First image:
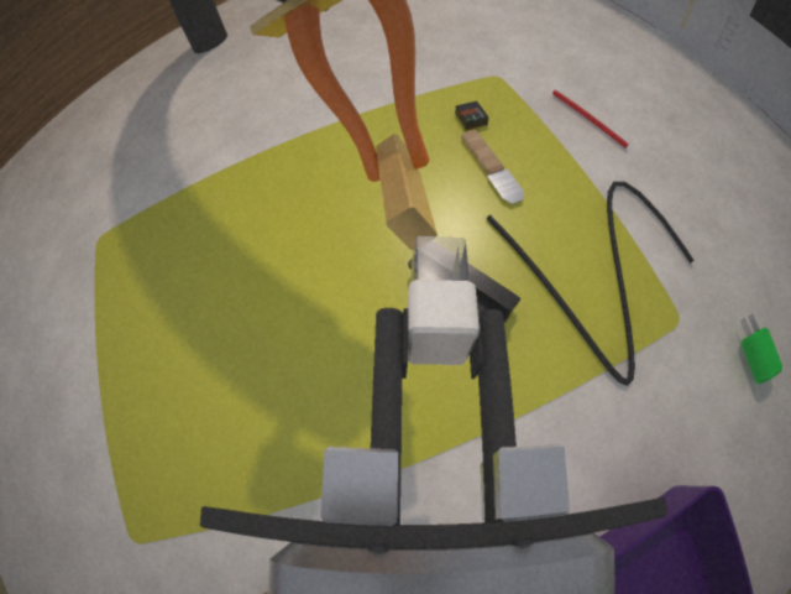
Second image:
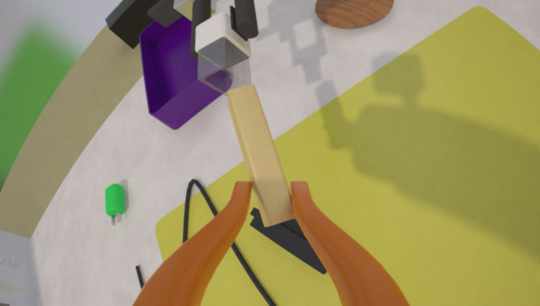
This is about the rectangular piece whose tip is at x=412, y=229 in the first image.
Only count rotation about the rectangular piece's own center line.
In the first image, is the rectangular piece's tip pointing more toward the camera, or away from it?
toward
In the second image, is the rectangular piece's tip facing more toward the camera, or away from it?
away
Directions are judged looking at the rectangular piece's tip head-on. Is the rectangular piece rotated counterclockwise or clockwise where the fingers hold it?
counterclockwise
